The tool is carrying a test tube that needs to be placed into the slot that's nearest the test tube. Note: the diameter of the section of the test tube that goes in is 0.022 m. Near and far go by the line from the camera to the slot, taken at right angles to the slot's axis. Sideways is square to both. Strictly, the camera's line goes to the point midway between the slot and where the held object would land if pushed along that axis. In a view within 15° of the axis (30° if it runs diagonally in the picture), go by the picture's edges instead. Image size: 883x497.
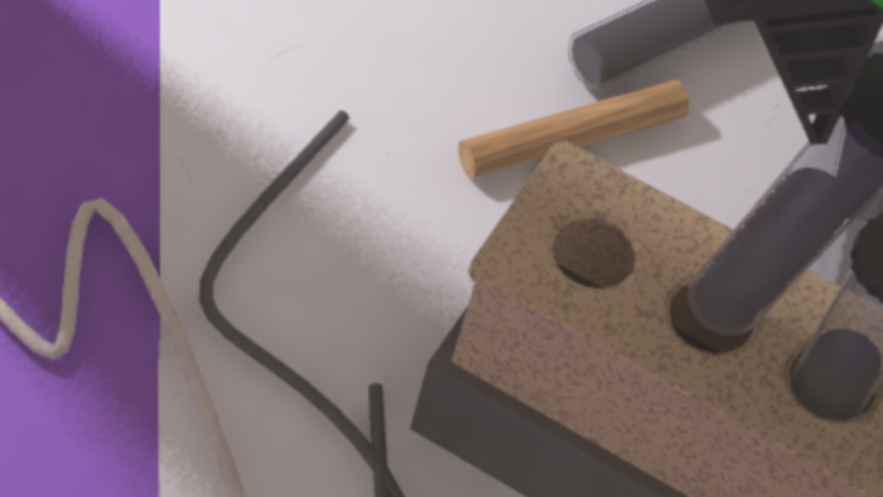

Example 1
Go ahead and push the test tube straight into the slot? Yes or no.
No. Swing the test tube's top 8.1 deg to the left and 4.1 deg away from the viewer, pivoting on its tip. Move the test tube 1.3 mm to the left. Then push it straight in.
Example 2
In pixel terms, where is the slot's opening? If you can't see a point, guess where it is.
(713,313)
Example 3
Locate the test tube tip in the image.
(724,301)
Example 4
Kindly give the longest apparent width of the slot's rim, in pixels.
87 px
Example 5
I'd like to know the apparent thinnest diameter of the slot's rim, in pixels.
71 px
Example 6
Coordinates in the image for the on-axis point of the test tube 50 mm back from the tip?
(789,227)
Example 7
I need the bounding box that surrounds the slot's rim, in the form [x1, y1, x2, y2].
[670, 277, 755, 350]
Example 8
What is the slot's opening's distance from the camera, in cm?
68.5 cm
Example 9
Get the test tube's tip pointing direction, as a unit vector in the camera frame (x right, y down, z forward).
[-0.09, 0.38, 0.92]
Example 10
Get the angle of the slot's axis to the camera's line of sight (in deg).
33.7 deg
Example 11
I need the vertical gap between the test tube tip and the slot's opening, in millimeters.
7.0 mm
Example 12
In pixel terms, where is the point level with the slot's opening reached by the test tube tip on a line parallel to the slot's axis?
(718,313)
